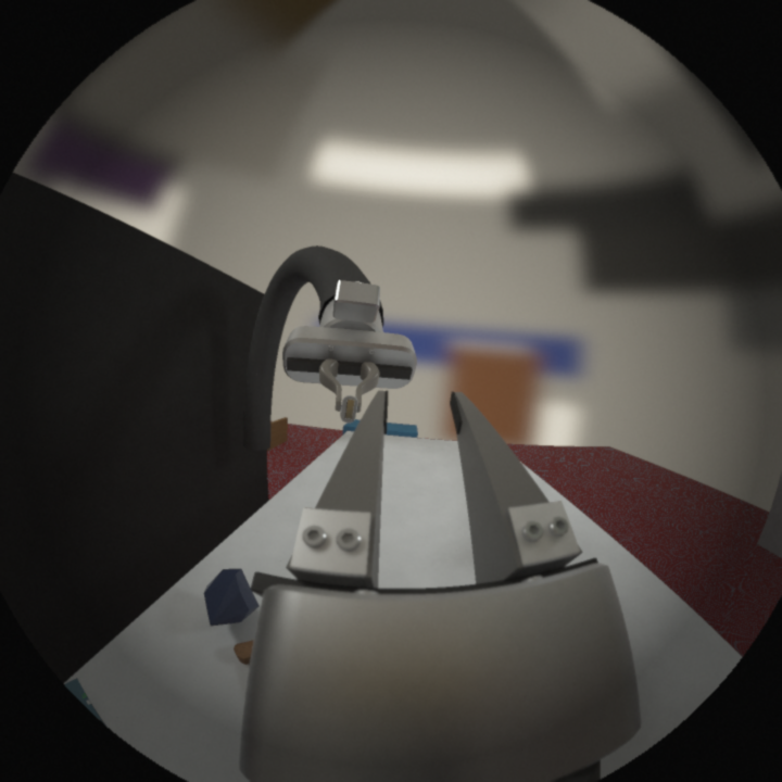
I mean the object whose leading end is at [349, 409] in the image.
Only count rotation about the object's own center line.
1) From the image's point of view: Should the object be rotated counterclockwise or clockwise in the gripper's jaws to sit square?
Counterclockwise
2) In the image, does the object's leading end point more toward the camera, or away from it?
Toward
